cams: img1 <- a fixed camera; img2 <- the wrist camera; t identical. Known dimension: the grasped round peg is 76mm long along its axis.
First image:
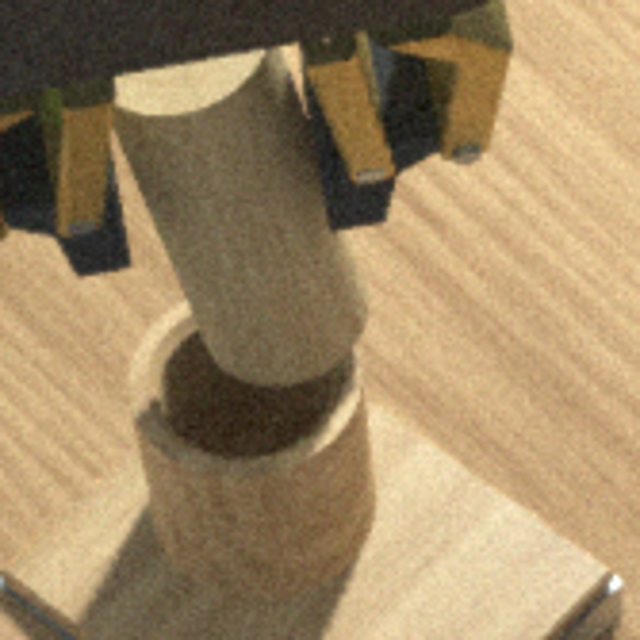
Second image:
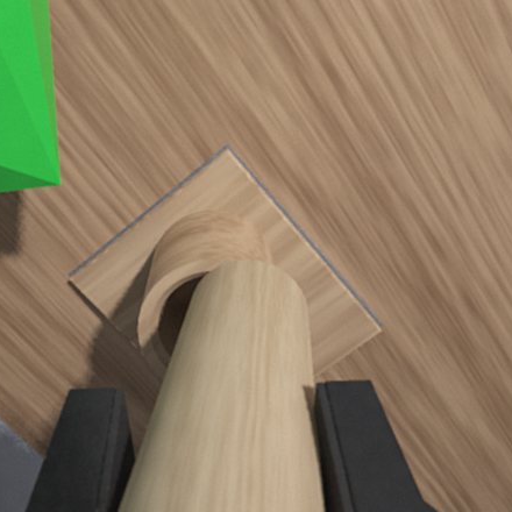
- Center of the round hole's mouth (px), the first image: [244, 378]
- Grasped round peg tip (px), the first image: [285, 313]
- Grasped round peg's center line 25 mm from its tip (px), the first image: [252, 228]
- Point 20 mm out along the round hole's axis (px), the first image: [233, 308]
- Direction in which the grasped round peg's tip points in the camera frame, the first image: [0.23, 0.50, 0.83]
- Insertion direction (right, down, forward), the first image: [0.09, 0.54, 0.84]
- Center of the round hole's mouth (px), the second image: [214, 330]
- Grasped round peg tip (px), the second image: [248, 314]
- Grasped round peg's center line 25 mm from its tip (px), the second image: [240, 377]
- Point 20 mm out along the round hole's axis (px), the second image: [215, 378]
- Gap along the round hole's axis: 5.7 mm
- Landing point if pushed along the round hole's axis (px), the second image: [247, 302]
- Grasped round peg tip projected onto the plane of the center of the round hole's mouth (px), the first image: [288, 333]
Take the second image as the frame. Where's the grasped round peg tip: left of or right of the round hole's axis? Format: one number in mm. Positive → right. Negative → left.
9.1
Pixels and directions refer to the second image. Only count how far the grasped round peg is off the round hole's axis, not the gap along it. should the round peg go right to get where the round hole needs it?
no
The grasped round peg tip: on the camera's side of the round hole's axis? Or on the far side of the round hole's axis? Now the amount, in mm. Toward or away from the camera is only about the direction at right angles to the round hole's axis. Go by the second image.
7.3 mm to the camera's side
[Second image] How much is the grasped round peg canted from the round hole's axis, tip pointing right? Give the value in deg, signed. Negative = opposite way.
8
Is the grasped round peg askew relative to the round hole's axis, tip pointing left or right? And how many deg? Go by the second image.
8° right
